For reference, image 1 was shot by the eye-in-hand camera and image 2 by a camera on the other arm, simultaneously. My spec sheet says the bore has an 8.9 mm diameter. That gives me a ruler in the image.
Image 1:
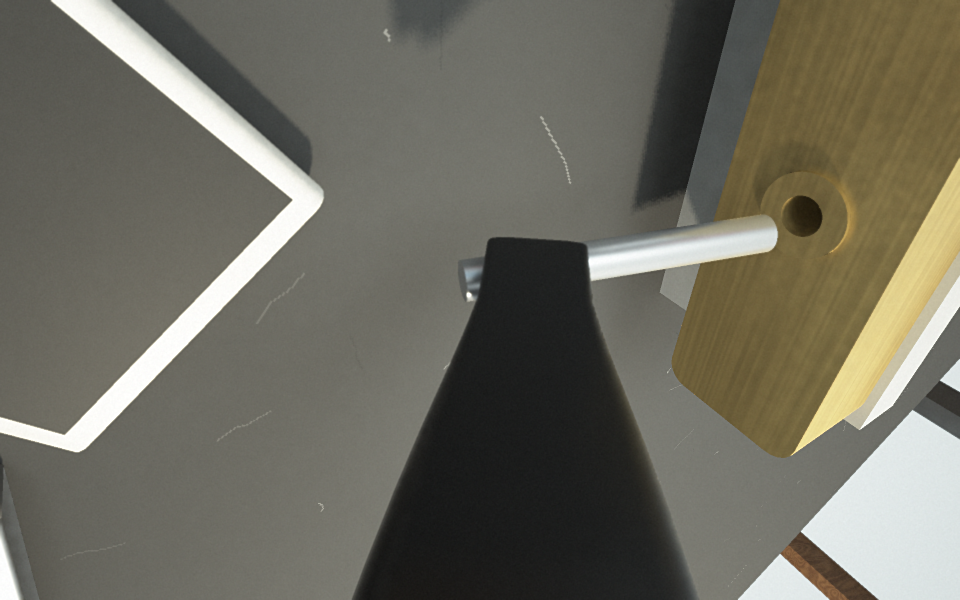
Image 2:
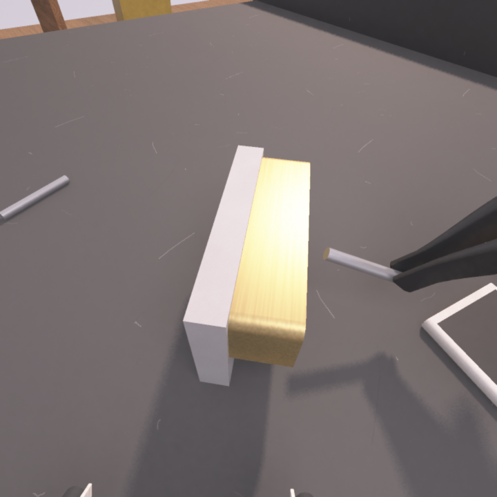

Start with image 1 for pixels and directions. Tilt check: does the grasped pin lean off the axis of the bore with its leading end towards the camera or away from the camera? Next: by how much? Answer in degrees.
13° towards
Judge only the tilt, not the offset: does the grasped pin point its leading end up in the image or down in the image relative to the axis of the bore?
down
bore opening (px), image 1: (801, 216)
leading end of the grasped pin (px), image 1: (763, 233)
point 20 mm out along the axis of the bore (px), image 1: (739, 241)
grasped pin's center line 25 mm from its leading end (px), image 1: (651, 251)
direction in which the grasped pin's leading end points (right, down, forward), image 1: [0.97, -0.16, 0.20]
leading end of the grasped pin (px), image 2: (326, 253)
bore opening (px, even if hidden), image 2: (303, 251)
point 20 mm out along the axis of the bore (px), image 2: (338, 255)
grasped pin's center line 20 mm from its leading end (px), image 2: (356, 263)
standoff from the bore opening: 12.8 mm
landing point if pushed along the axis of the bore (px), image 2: (304, 250)
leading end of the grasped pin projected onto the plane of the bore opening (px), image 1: (802, 217)
